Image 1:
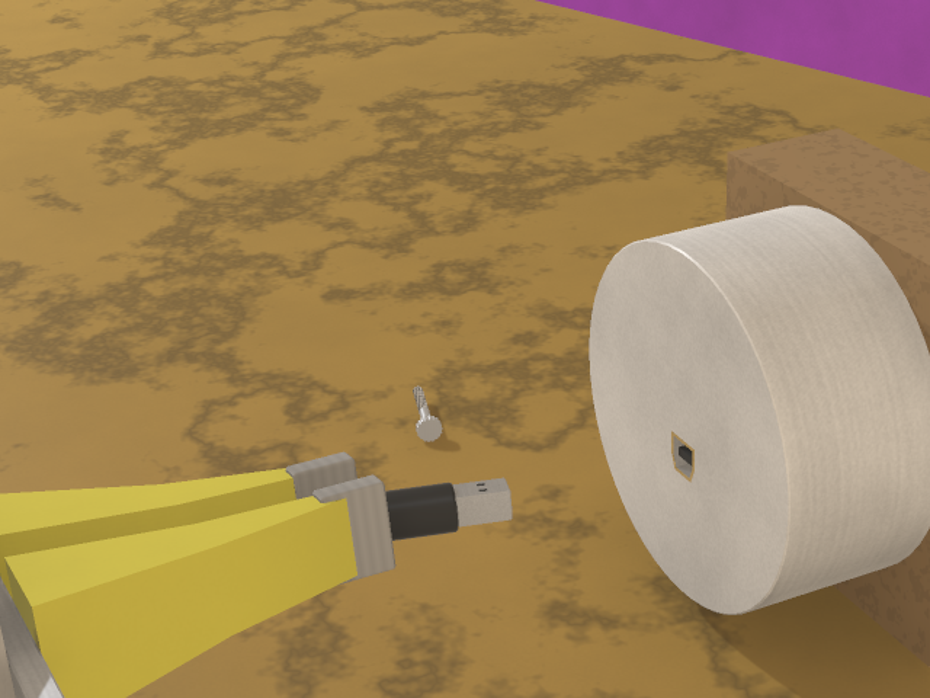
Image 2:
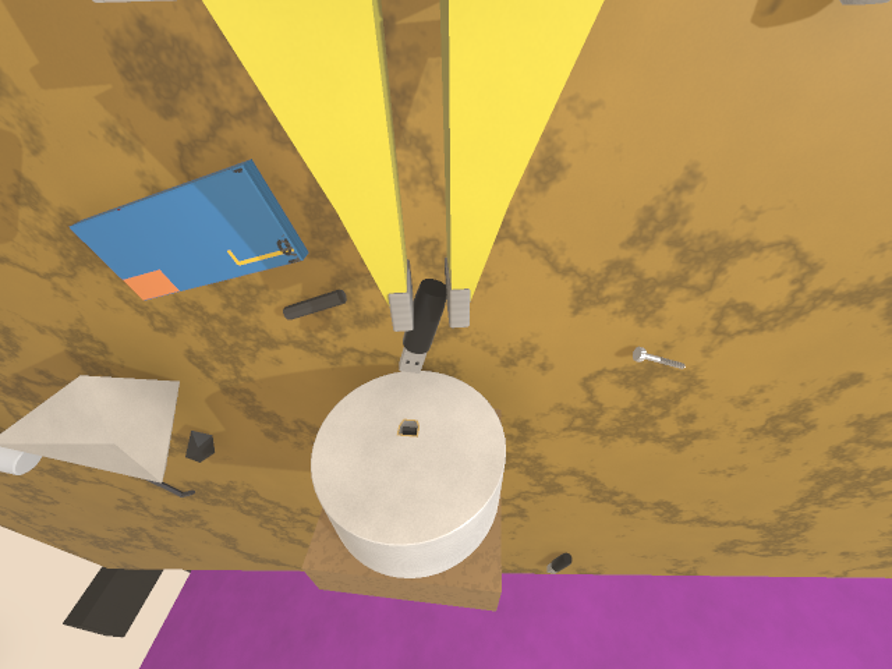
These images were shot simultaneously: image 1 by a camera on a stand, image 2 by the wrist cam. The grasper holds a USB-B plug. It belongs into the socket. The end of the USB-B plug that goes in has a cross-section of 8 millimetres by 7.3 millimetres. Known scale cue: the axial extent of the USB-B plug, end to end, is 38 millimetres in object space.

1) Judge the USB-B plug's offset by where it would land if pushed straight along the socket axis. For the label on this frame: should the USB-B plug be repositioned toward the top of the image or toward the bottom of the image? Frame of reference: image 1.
Bottom
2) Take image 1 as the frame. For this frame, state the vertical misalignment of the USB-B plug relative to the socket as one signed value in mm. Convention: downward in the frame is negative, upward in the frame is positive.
+1.7 mm
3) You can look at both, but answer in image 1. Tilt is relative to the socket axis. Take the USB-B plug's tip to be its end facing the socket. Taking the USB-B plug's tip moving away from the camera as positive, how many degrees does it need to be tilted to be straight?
15°
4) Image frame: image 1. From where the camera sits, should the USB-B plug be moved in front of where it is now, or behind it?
in front
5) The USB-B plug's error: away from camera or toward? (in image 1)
Away from the camera.
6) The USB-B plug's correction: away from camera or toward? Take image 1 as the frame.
Toward the camera.
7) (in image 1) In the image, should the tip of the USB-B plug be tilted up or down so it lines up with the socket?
up
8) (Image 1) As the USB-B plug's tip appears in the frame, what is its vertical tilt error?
Tip tilted down
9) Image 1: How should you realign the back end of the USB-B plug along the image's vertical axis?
Tilt it down
